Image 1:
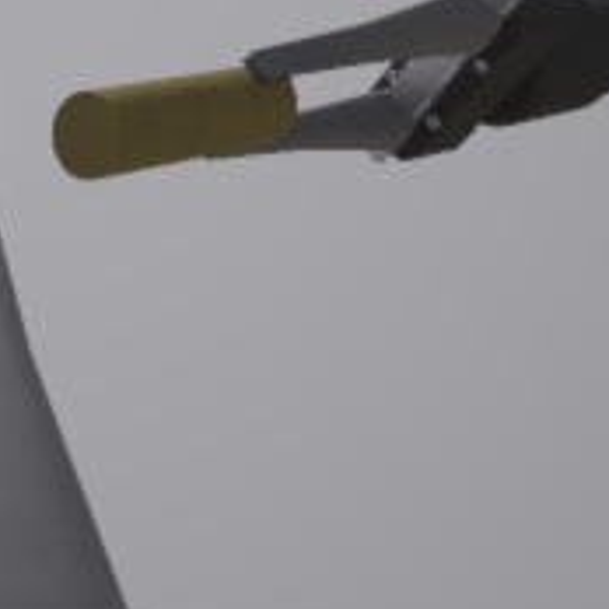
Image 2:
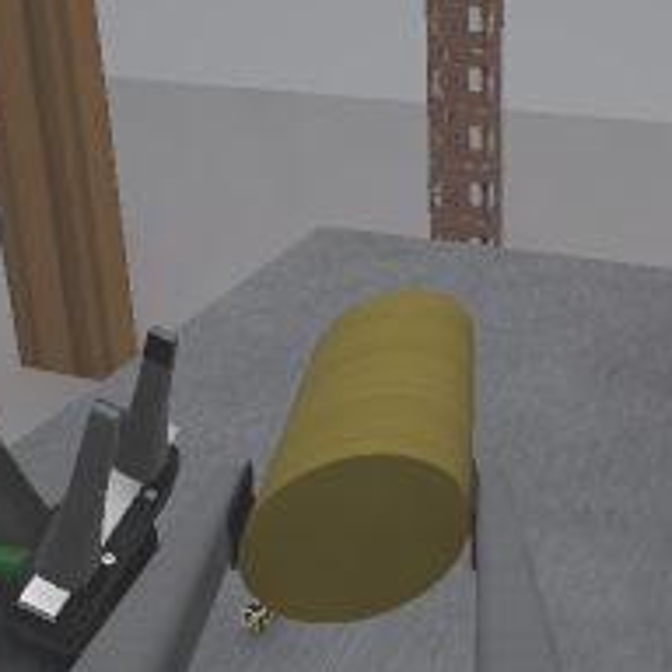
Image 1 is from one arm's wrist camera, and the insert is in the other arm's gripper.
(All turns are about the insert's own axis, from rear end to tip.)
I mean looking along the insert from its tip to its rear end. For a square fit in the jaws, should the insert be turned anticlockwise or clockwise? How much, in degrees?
26.4 deg anticlockwise
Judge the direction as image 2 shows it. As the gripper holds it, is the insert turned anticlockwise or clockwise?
Anticlockwise
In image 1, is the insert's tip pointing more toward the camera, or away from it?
Toward
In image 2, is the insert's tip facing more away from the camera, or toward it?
Away
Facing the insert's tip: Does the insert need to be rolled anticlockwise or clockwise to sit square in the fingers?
Anticlockwise
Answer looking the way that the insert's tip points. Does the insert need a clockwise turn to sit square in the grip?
Yes
